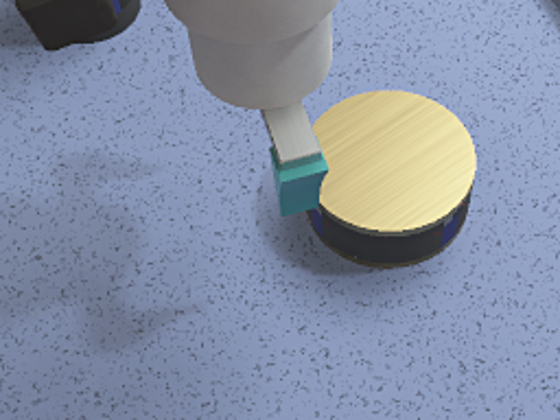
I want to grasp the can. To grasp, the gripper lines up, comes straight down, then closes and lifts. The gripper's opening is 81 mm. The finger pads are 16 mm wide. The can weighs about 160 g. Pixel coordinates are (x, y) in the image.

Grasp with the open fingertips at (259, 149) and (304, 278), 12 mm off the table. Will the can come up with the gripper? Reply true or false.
false
